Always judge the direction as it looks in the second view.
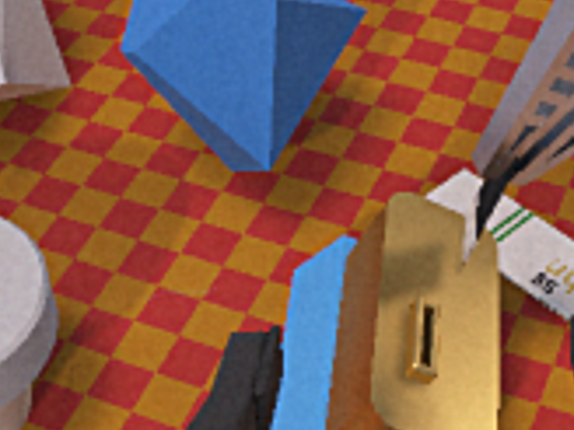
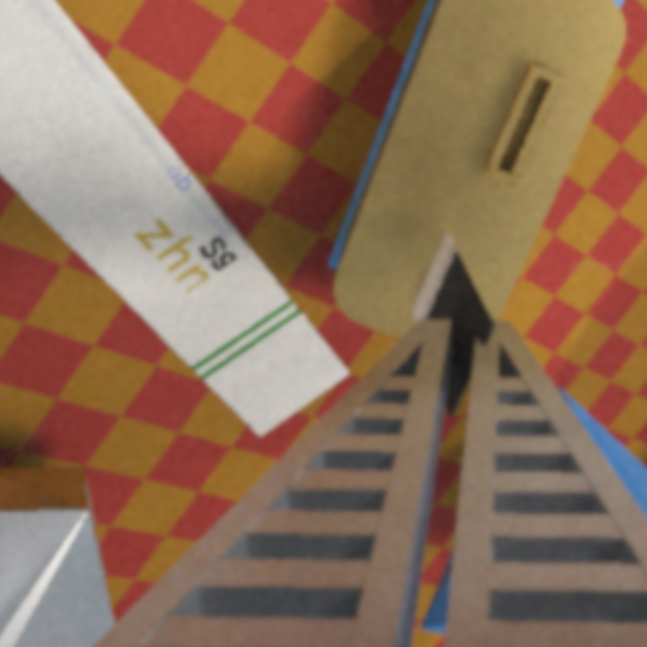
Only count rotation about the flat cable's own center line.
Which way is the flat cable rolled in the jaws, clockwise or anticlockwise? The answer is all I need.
clockwise
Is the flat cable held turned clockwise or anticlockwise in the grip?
clockwise
